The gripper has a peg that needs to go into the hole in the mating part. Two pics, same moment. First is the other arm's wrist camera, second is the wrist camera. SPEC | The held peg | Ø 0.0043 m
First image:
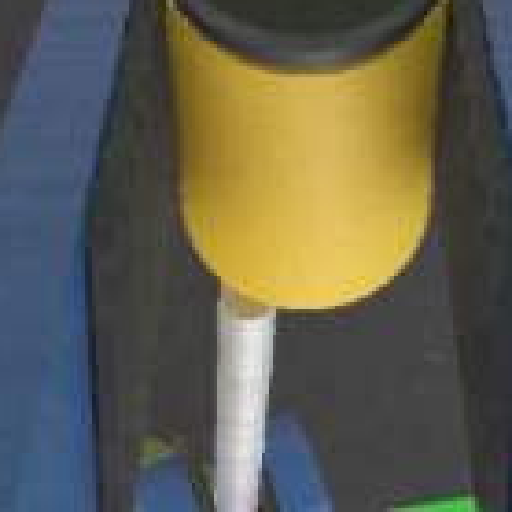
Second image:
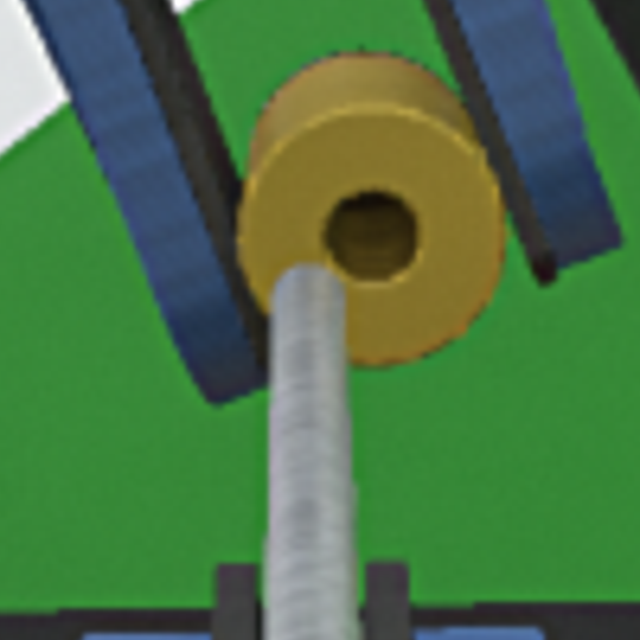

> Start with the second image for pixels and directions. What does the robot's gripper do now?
Swing the peg's rear end 8 degrees up in the image, pivoting on its tip. Shift the peg 4.1 mm right and 1.2 mm up in the image. Then push it straight in.
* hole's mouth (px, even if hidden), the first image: [305, 194]
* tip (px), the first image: [249, 291]
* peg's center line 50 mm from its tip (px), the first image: [236, 495]
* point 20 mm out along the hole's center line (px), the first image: [305, 342]
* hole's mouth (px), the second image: [373, 238]
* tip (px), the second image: [309, 297]
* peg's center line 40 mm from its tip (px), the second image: [312, 623]
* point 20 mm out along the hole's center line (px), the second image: [381, 310]
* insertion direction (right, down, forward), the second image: [-0.01, -0.16, 0.99]
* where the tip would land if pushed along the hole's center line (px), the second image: [309, 256]
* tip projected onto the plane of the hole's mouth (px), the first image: [245, 200]
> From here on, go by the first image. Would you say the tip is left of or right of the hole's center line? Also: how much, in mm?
left, 4.2 mm
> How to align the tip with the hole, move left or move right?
right
